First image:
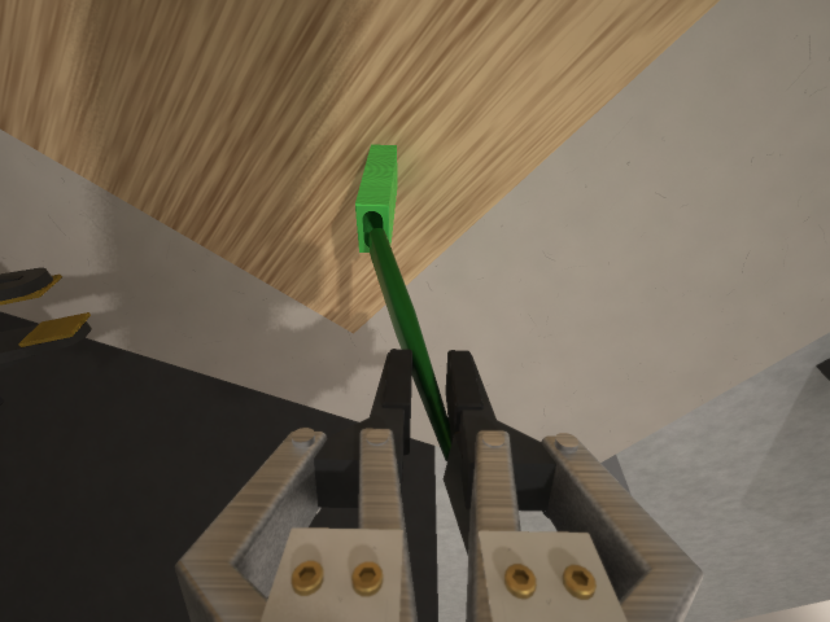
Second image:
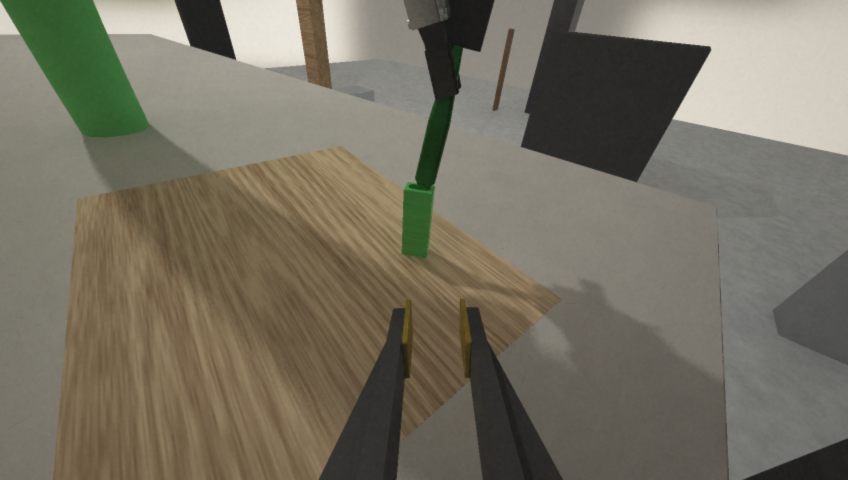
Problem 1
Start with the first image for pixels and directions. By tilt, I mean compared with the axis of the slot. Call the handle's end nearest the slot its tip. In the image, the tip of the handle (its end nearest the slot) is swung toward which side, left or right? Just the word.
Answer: left

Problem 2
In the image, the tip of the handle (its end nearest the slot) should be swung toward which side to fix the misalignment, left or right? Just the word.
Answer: right

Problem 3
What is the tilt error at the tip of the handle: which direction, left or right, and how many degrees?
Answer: Left, 18°

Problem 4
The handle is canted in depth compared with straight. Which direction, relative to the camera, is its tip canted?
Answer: Toward the camera

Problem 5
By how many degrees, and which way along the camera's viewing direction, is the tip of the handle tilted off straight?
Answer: 4° toward the camera

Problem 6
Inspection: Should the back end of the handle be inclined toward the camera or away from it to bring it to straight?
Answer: The back end should be inclined 4° toward the camera.

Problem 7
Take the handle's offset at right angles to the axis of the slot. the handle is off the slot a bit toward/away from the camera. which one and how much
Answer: away, 3 mm

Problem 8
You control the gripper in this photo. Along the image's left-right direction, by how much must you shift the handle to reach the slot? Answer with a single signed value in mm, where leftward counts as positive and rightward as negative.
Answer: +1 mm

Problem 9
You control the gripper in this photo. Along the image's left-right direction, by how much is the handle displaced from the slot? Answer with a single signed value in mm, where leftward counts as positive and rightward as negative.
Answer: -1 mm

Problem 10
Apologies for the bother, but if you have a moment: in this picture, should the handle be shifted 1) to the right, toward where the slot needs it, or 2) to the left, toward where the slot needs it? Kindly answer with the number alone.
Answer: 2
